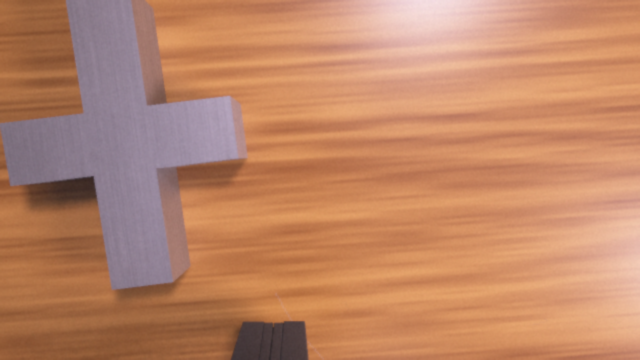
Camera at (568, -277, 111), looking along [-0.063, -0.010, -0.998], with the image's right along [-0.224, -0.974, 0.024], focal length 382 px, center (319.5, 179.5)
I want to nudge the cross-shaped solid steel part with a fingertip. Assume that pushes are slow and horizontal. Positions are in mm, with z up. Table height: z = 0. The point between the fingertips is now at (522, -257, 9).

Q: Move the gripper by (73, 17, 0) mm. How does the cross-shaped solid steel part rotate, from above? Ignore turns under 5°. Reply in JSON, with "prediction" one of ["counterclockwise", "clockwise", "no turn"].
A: {"prediction": "counterclockwise"}

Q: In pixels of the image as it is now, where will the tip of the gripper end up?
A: (145, 91)

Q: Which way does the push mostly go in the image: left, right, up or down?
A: up

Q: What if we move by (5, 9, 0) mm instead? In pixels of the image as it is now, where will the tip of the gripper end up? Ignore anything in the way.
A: (238, 327)

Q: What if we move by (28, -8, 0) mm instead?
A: (280, 234)
